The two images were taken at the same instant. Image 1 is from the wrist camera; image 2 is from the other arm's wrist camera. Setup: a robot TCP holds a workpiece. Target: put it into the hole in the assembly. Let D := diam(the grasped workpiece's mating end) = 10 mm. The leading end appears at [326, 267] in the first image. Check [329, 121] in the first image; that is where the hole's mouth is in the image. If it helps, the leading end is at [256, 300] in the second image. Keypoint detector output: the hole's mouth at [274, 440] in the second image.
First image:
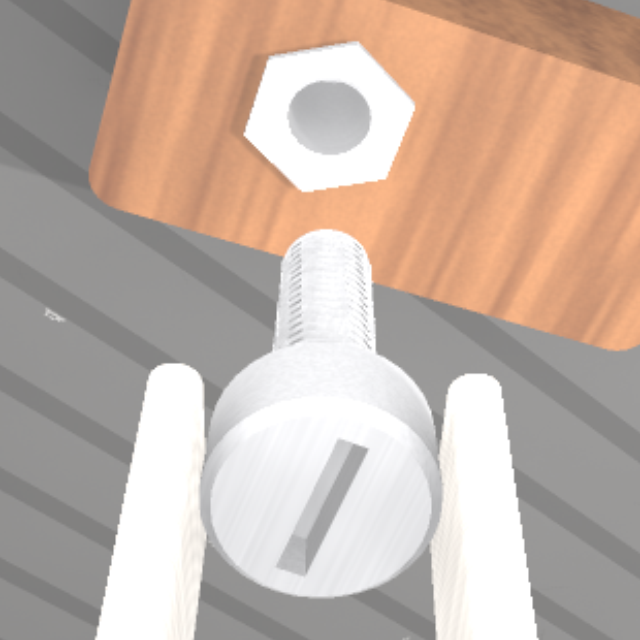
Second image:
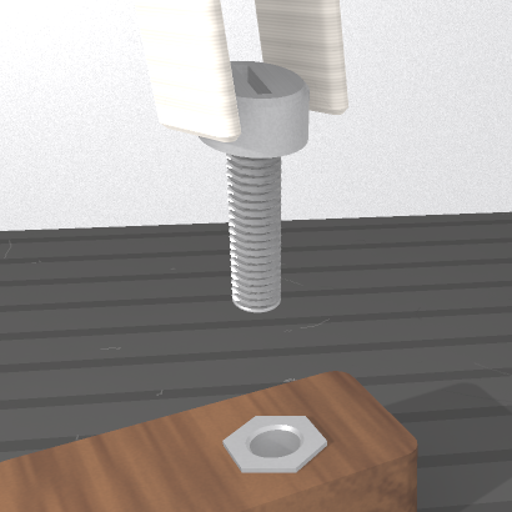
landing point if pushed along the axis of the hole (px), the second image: [273, 443]
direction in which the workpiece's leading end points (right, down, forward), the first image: [-0.03, -0.41, 0.91]
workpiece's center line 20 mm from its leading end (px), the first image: [324, 357]
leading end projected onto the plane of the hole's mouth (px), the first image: [334, 118]
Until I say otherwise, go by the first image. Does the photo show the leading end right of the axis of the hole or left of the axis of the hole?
right
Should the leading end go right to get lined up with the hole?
no
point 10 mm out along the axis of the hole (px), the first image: [326, 157]
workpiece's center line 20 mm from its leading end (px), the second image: [254, 209]
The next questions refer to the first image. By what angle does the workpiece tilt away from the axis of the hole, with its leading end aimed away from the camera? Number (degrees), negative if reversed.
10
